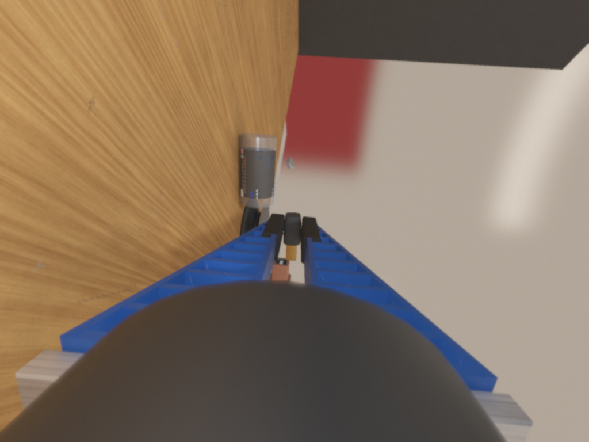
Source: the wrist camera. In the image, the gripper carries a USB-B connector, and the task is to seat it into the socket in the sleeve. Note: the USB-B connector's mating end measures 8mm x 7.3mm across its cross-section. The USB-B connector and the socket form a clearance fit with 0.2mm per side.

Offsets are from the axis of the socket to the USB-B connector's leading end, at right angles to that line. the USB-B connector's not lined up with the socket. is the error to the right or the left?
to the right
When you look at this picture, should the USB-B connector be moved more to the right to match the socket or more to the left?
left
